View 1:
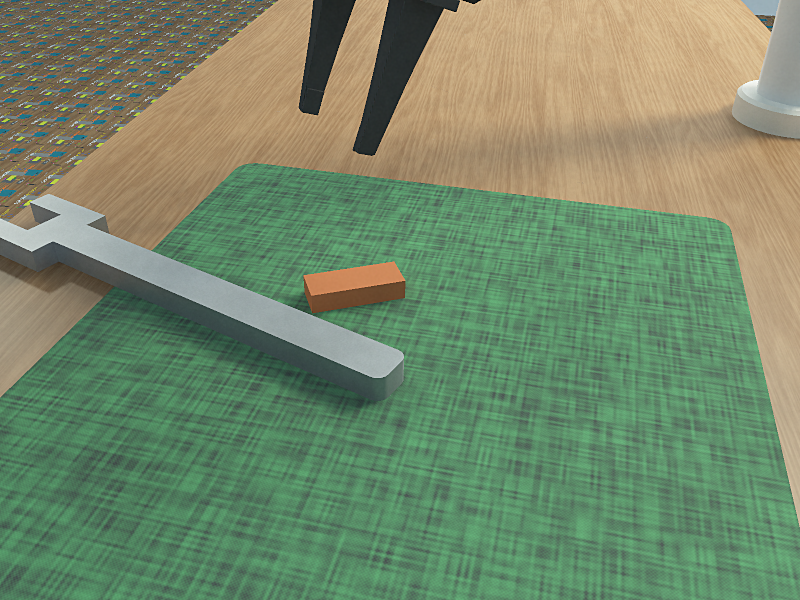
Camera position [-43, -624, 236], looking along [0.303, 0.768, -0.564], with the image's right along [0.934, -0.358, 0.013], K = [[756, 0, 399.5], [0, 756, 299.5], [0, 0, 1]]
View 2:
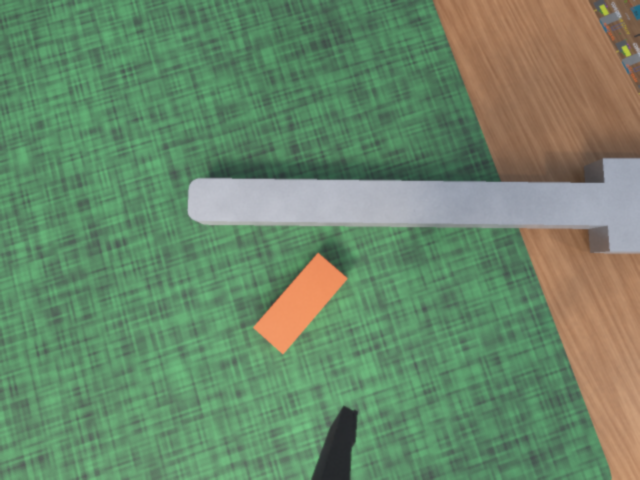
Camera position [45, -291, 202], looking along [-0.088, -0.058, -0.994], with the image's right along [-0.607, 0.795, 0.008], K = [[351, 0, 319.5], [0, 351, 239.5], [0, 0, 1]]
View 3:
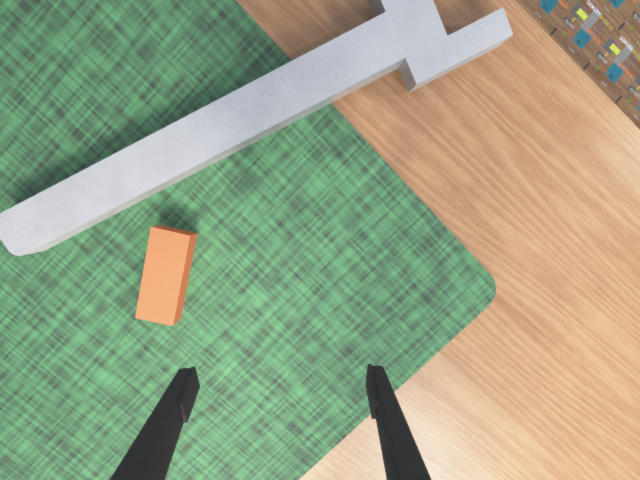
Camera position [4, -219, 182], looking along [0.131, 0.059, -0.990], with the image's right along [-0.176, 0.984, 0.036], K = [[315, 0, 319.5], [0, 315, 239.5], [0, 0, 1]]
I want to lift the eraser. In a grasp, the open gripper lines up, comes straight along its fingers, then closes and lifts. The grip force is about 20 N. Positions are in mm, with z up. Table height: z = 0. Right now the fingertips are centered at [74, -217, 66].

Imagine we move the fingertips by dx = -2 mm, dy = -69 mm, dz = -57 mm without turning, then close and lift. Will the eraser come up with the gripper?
Yes
